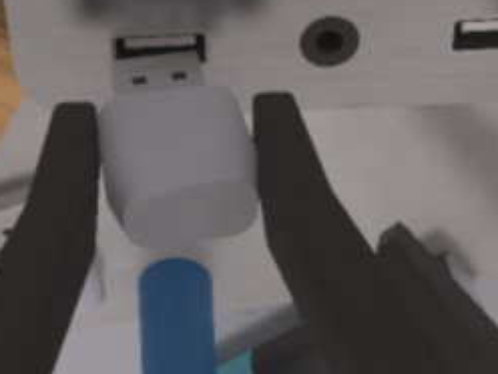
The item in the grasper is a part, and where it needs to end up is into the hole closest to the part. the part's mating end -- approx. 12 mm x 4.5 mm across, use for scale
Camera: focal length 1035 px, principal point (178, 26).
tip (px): (153, 68)
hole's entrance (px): (160, 50)
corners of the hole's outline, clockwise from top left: (114, 37), (205, 32), (206, 63), (116, 67)
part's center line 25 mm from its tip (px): (184, 186)
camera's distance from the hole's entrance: 14.3 cm
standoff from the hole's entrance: 1.9 mm
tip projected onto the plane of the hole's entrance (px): (153, 60)
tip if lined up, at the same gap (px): (160, 57)
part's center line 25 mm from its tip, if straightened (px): (156, 187)
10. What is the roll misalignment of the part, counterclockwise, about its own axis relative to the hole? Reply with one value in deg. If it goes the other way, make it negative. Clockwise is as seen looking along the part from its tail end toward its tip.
0
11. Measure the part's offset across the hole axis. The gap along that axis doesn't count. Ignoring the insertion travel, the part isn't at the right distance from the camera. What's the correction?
Bring it closer to the camera.
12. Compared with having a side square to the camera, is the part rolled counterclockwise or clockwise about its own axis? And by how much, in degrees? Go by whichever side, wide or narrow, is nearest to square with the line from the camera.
clockwise, 9°
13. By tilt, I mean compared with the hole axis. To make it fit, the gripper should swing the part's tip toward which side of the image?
Right
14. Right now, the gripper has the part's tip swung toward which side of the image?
Left
